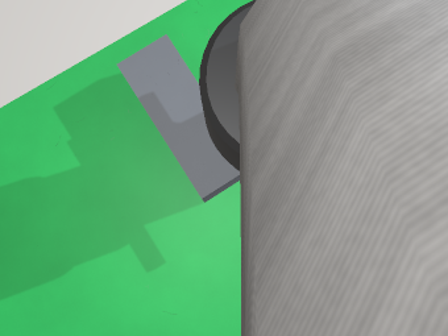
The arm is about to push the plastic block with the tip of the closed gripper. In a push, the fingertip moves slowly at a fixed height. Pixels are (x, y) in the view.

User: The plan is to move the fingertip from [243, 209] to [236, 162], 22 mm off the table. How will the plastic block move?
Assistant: It slides, and turns counterclockwise by about 10° (seen from above).
